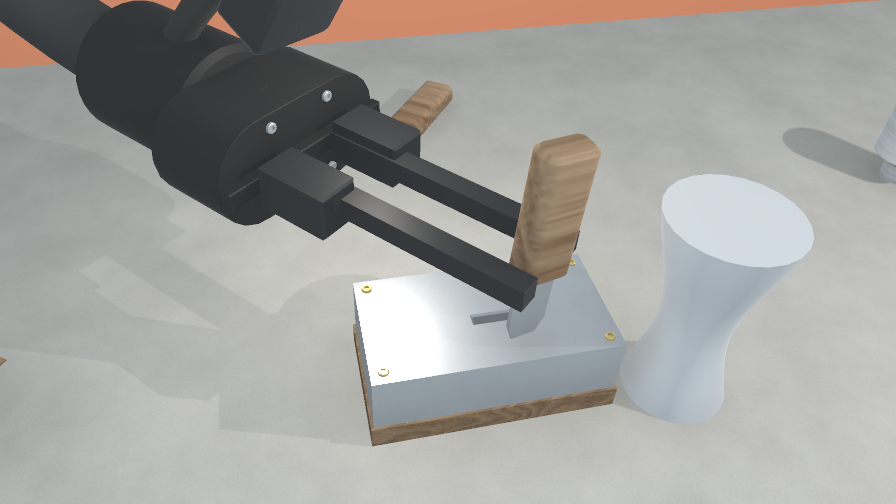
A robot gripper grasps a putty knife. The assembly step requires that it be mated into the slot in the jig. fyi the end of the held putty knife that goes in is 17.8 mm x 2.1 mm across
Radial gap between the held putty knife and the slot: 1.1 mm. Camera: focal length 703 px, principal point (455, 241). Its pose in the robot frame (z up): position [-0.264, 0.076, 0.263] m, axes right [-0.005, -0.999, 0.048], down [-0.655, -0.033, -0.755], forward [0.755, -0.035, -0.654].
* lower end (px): (522, 333)
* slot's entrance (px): (495, 316)
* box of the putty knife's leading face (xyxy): [509, 328, 534, 339]
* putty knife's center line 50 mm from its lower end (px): (544, 243)
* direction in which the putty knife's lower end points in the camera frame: [-0.11, 0.76, 0.64]
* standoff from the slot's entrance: 2.1 mm
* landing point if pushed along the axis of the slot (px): (521, 337)
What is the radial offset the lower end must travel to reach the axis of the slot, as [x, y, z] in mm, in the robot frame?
[11.5, 10.4, 0.0]
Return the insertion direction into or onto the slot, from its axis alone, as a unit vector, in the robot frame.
[0.00, 0.00, -1.00]
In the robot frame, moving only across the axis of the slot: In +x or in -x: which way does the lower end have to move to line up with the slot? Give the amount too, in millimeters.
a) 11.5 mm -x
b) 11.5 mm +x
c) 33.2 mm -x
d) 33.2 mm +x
b
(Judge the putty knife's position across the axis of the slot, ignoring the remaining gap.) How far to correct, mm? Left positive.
12.2 mm
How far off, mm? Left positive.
-12.2 mm
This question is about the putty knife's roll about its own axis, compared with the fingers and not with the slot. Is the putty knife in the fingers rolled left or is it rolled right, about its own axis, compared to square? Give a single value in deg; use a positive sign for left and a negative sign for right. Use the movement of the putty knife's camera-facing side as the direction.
26
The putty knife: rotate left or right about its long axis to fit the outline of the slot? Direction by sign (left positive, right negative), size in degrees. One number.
16
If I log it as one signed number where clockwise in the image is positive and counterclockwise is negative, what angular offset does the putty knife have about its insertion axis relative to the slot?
-16°
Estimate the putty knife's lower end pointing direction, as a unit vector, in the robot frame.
[-0.01, 0.06, -1.00]
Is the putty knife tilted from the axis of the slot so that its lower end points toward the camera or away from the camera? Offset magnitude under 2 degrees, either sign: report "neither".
neither
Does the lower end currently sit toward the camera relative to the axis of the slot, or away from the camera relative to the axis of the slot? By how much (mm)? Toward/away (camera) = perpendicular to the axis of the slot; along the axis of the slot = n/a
toward, 9.6 mm
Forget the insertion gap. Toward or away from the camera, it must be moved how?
Away from the camera
